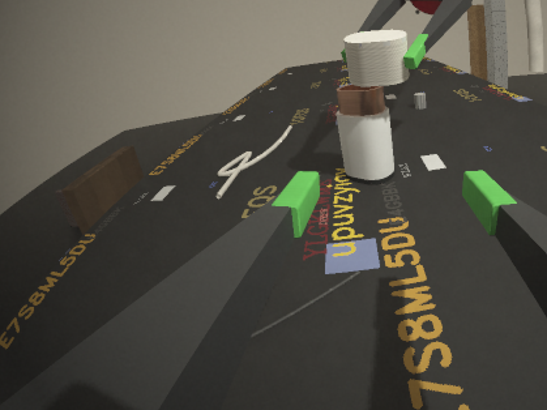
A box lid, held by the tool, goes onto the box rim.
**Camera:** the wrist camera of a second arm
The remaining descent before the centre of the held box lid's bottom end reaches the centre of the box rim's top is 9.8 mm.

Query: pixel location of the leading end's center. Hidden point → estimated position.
[379, 77]
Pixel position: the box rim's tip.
[359, 87]
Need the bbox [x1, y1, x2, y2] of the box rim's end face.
[336, 83, 382, 91]
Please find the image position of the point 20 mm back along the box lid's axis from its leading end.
[376, 53]
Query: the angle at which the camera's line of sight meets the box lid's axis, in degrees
69
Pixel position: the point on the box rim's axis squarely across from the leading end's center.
[358, 76]
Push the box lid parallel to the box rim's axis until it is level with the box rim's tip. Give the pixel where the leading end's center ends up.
[380, 89]
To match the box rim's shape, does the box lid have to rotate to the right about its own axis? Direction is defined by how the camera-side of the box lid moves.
No
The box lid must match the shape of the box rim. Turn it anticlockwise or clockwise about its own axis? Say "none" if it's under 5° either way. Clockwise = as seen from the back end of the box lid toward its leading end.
Clockwise
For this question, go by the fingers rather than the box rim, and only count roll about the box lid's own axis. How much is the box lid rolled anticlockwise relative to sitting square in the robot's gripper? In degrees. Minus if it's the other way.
+25
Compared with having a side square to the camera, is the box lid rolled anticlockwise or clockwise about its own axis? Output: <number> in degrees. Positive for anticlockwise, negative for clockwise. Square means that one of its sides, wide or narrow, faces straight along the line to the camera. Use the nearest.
-6
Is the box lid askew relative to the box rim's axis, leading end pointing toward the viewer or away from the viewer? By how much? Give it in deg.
12° away
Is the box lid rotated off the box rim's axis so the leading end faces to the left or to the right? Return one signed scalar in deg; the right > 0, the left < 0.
0
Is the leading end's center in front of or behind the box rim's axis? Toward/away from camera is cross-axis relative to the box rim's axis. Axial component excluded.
In front
